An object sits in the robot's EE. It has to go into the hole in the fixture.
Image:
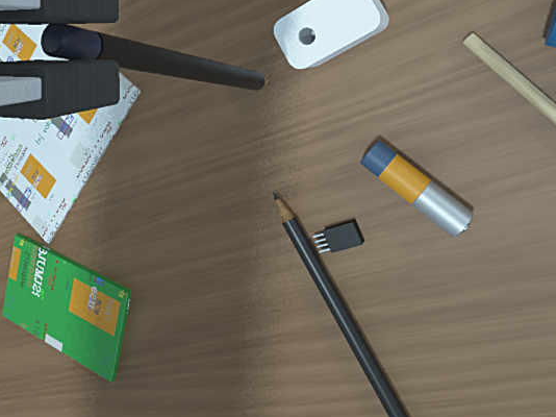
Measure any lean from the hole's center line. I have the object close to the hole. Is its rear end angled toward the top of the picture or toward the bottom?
Top
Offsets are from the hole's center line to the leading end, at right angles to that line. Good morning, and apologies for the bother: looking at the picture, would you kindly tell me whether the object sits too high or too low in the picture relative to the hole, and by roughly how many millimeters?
Too low, by 19.2 mm
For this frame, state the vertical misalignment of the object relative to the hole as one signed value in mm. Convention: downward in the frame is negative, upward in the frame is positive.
-19.2 mm
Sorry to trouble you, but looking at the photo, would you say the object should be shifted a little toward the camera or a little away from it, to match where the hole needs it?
toward
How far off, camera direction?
11.9 mm too far from the camera.
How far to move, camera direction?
11.9 mm toward the camera.
